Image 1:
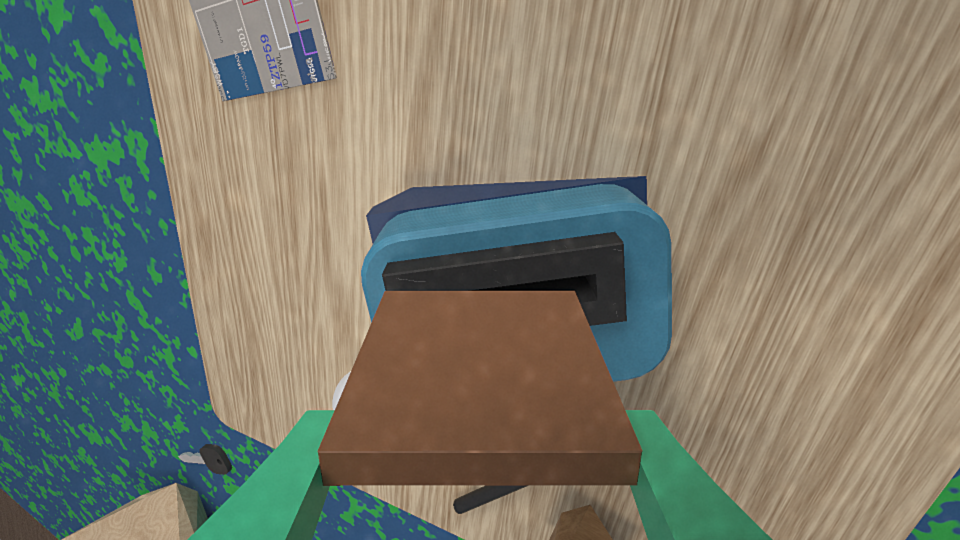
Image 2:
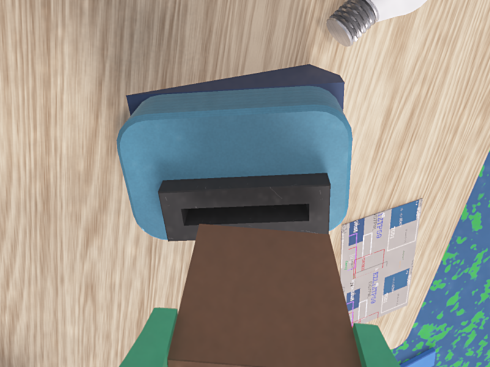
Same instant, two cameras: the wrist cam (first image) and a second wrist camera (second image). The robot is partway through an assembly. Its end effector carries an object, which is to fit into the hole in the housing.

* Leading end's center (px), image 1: x=479, y=302
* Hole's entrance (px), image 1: x=506, y=299
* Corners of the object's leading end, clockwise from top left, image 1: x=384, y=290, x=574, y=290, x=572, y=314, x=386, y=314
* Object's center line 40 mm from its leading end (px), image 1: x=479, y=420
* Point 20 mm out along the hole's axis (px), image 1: x=511, y=341
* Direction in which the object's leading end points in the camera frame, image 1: [0.00, -0.37, 0.93]
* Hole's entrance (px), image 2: x=245, y=214
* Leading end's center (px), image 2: x=263, y=236
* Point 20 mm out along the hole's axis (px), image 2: x=242, y=253
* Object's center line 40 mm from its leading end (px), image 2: x=264, y=338
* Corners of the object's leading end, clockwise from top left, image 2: x=199, y=223, x=329, y=233, x=326, y=248, x=199, y=238
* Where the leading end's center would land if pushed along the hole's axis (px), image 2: x=263, y=222
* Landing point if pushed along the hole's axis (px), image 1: x=479, y=289
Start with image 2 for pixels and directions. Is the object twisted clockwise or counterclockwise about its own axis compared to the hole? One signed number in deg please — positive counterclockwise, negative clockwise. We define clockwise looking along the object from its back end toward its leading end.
-8
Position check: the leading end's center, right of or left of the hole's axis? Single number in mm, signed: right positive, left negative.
6
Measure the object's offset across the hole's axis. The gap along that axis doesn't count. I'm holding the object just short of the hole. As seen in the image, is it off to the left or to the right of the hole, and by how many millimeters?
To the right, 6 mm
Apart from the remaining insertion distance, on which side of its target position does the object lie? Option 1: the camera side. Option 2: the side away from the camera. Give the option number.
2
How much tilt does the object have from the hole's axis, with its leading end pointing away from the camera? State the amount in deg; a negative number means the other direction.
0
